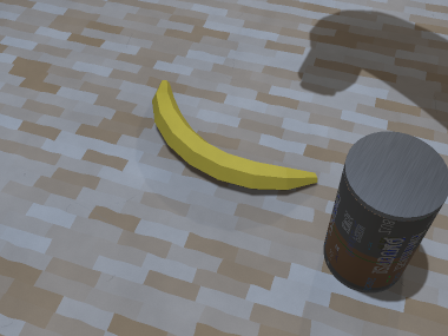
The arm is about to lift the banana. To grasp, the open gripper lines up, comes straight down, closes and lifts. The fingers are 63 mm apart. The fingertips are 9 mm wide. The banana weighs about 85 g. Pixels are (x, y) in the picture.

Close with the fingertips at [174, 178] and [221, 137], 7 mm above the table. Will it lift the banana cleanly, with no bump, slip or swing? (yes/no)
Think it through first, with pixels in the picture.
Way in: clear.
The fingers overlap it by 18 mm from their tips.
Width at the pads: 29 mm
Once gripped, the pads press on it about 5° from head-on.
Weight: about 85 g
Center of mass: [208, 146], 12 mm horizontally from the middle of where it's gripped
The pads can hold that.
Answer: yes
